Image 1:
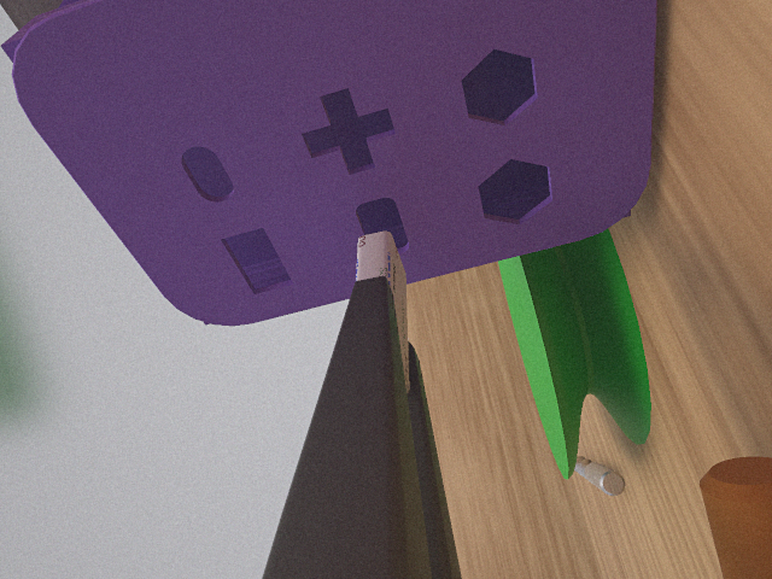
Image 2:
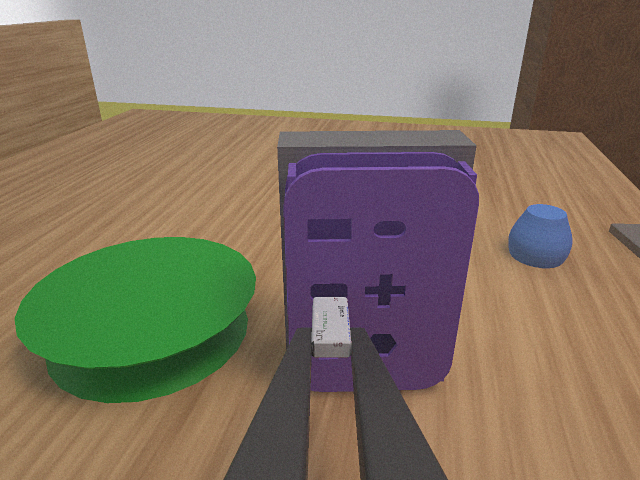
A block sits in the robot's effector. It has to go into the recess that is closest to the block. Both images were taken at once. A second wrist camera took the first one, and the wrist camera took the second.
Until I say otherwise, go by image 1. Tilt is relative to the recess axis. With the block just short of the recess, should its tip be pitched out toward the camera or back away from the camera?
Back away from the camera
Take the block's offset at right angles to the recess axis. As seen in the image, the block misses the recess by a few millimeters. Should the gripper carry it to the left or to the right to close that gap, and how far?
To the right, 1 mm
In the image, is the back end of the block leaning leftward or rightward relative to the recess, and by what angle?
Leftward, 4.1°
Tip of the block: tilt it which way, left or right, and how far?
4.1° to the left
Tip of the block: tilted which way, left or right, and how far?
4.1° to the right
